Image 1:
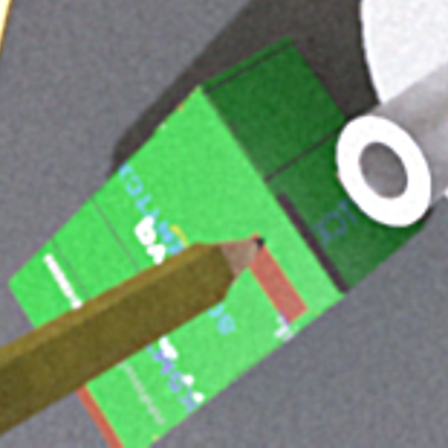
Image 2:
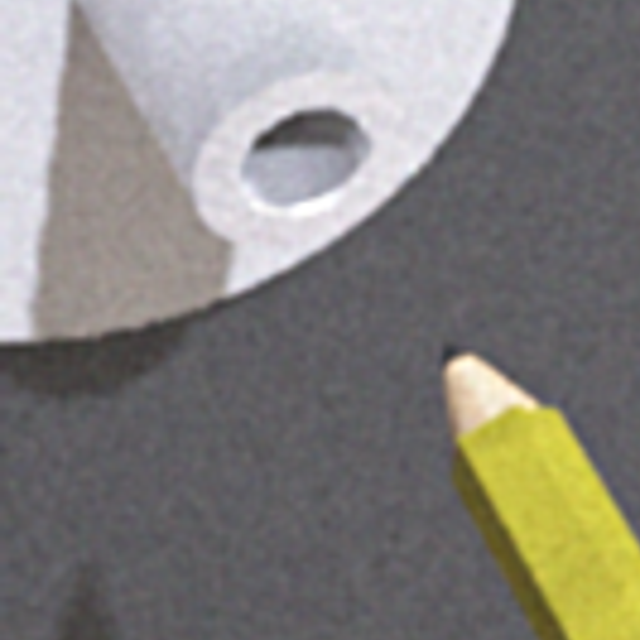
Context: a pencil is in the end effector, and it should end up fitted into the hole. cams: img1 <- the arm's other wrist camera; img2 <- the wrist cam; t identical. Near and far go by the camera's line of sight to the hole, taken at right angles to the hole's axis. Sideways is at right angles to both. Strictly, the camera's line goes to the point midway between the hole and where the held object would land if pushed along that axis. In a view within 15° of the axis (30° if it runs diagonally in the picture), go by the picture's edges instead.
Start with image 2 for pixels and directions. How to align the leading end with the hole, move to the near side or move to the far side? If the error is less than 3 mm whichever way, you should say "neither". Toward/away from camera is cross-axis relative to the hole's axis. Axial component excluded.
neither

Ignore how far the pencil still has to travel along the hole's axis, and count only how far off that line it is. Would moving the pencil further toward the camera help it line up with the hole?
Yes

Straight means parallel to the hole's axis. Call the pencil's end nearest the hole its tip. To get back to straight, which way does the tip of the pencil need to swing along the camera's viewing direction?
Away from the camera
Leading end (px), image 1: (263, 240)
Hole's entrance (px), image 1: (382, 170)
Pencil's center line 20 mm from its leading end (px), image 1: (159, 300)
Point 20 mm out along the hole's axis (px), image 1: (297, 234)
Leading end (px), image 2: (447, 345)
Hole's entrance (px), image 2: (306, 160)
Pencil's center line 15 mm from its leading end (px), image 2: (528, 487)
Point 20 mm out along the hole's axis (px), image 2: (396, 300)
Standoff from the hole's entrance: 25.4 mm
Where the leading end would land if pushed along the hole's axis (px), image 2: (328, 166)
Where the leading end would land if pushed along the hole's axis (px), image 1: (375, 159)
